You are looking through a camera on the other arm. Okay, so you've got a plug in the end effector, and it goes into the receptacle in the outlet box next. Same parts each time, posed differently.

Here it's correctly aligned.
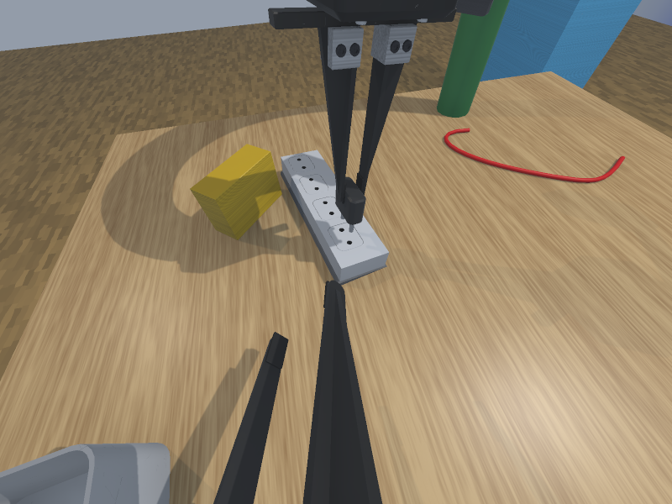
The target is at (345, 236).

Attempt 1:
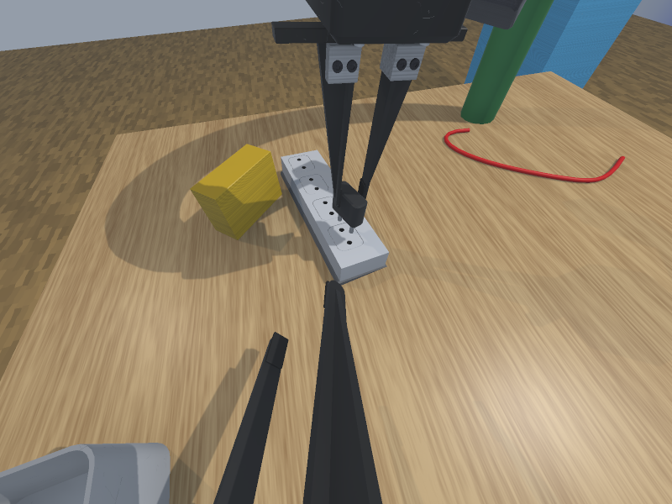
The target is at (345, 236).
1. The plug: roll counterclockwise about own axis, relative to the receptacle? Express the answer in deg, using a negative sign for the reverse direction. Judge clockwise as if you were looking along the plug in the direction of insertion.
+13
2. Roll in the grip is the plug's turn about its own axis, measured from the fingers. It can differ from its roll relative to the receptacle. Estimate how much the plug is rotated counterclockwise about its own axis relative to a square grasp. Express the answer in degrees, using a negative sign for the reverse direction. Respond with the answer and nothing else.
+20
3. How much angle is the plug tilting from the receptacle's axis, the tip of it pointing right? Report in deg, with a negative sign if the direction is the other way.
-2
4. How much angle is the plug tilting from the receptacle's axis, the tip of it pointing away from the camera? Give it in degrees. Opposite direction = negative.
+3
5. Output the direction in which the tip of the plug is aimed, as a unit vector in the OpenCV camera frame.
[-0.08, 0.56, 0.83]
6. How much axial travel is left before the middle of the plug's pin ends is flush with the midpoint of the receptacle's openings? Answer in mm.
12.4 mm

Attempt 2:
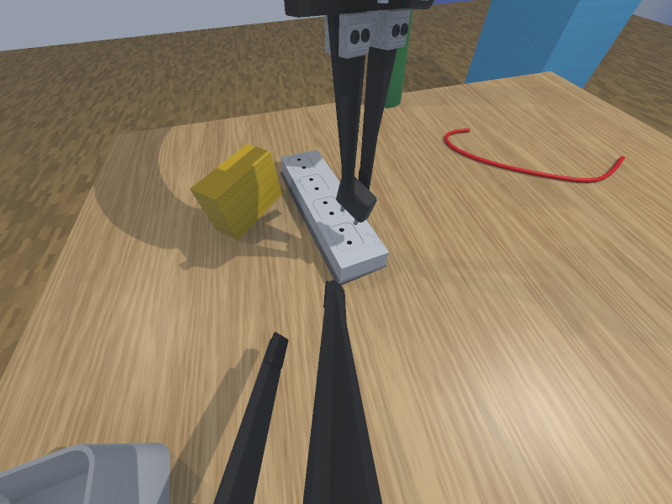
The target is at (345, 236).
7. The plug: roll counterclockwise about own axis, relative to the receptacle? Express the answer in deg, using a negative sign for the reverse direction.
+20
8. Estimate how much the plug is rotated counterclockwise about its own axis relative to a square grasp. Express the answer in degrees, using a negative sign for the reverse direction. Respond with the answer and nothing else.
+1
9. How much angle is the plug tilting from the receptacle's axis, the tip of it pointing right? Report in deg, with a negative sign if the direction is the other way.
-7
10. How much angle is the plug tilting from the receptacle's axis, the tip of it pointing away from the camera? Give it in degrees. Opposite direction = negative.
+14
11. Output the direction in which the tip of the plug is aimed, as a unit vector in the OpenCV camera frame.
[-0.16, 0.39, 0.91]
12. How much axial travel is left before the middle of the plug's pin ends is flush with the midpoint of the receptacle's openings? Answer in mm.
22.8 mm

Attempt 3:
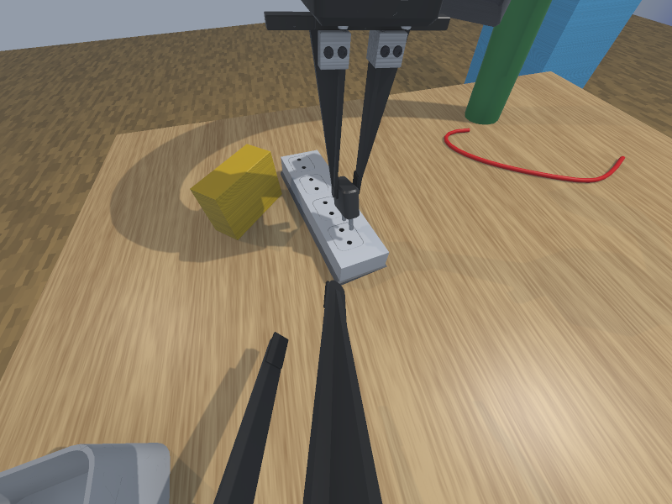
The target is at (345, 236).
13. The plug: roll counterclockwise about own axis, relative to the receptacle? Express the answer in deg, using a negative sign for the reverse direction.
-3
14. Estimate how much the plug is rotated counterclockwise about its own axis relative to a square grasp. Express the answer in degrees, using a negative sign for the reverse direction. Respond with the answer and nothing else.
+5
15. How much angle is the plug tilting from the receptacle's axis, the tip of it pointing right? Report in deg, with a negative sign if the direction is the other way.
+9
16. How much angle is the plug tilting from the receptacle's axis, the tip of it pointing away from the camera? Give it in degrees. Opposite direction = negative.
-12
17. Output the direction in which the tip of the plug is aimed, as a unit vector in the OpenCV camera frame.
[0.08, 0.76, 0.64]
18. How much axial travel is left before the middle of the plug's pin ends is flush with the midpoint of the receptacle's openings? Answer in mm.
14.0 mm

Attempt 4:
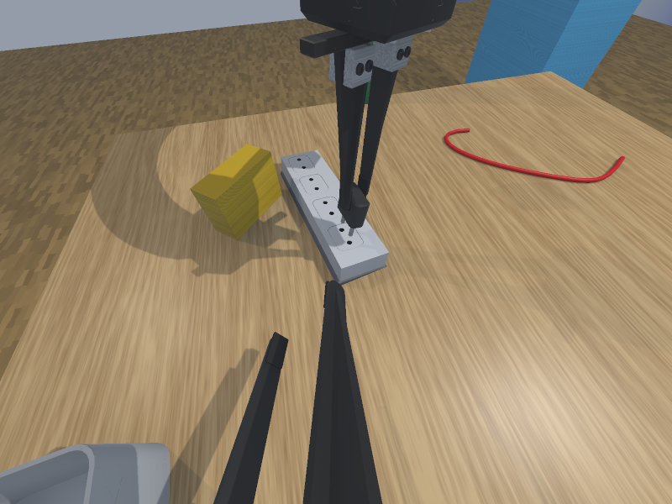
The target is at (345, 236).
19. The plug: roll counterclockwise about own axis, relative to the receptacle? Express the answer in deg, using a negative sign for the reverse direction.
-1
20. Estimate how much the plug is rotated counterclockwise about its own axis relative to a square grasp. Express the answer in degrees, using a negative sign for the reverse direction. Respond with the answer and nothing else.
-26
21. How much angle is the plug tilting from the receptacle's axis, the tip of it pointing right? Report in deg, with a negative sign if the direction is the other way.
-6
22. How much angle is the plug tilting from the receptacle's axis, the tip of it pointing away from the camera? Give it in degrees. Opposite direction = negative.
-4
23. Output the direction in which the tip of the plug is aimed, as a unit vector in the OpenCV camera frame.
[-0.17, 0.64, 0.75]
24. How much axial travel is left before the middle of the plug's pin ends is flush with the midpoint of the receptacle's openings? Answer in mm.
11.2 mm

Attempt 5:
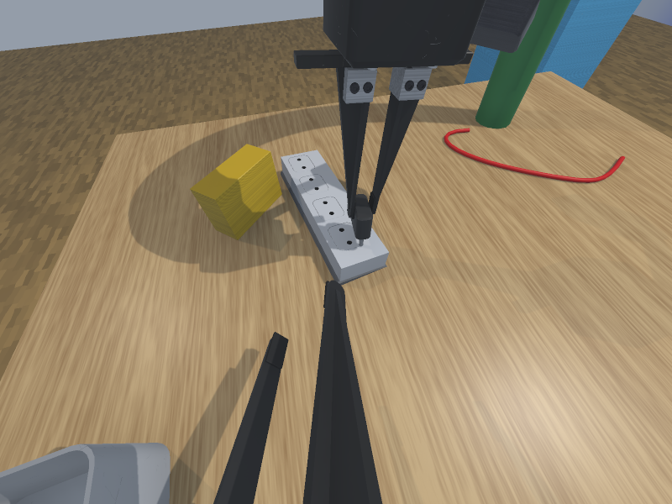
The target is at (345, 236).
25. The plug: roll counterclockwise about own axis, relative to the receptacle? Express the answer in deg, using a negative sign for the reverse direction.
-16
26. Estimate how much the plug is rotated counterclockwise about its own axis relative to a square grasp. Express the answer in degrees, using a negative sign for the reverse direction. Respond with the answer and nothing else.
-7
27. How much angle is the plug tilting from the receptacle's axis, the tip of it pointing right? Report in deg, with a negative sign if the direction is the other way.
+4
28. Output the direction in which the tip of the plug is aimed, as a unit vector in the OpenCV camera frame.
[0.01, 0.61, 0.79]
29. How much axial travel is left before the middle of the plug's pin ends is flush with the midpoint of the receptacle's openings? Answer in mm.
0.4 mm

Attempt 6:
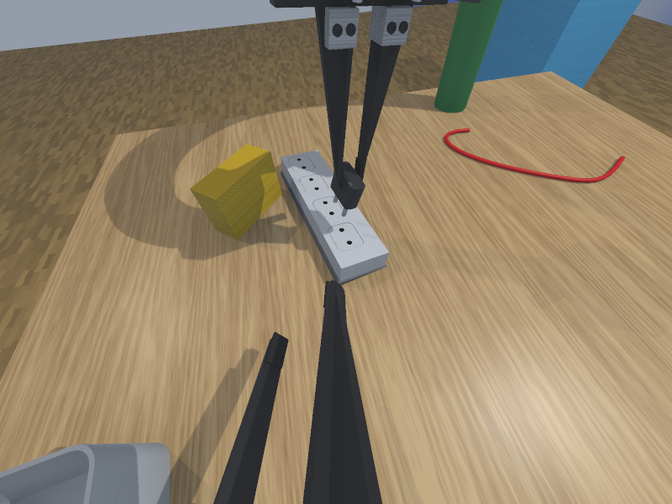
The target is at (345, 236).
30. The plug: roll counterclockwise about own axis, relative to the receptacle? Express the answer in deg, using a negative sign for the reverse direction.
+4
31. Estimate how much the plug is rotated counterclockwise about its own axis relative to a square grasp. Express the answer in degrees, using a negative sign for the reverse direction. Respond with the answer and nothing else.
+3
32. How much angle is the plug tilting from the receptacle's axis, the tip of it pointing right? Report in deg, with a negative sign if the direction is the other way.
-11
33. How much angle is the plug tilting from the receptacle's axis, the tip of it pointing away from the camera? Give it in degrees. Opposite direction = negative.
+3
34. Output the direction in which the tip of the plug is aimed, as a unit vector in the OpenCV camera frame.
[-0.24, 0.54, 0.81]
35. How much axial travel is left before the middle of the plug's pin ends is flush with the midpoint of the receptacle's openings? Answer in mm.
22.6 mm

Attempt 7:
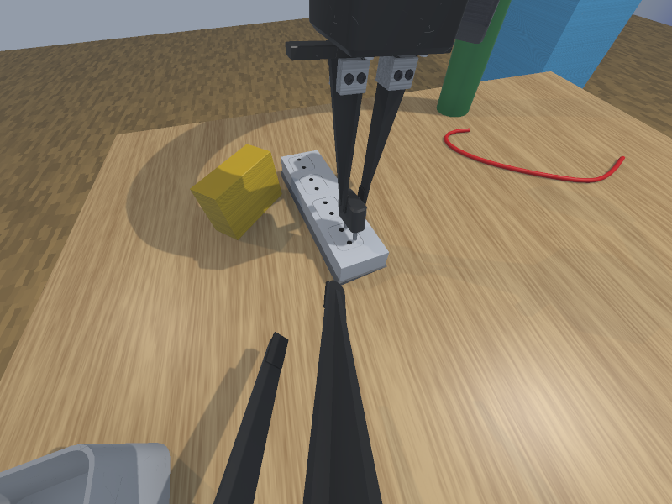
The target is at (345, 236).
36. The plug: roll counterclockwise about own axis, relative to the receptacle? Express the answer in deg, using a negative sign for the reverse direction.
+1
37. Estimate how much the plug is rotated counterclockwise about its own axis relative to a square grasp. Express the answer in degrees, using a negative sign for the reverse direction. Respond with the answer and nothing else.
+1
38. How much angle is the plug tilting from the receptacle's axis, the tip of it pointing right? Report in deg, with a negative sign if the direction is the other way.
+3
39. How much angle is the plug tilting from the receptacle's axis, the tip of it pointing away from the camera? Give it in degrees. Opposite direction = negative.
-2
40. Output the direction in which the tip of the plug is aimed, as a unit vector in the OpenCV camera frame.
[0.00, 0.65, 0.76]
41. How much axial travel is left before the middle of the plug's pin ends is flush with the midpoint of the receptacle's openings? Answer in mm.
2.9 mm
